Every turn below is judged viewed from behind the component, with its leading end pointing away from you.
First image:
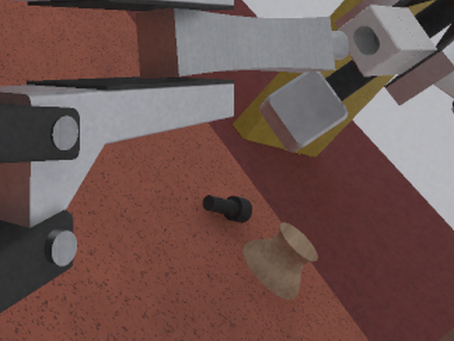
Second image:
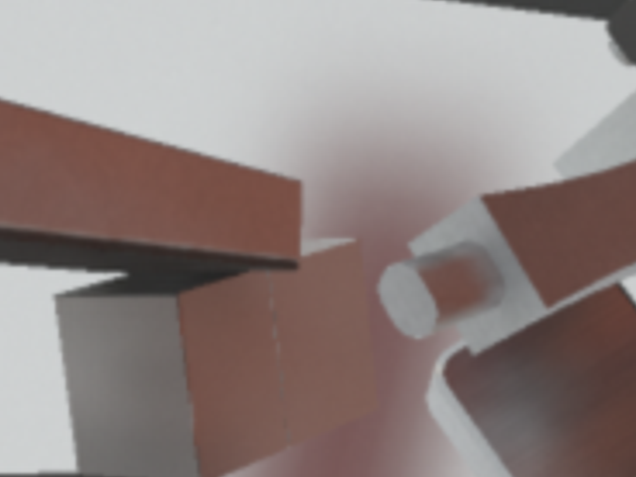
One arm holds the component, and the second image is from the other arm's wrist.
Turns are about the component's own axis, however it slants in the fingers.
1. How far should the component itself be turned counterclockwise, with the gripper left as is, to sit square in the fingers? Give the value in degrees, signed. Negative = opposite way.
-6
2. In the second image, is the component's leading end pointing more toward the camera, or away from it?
toward
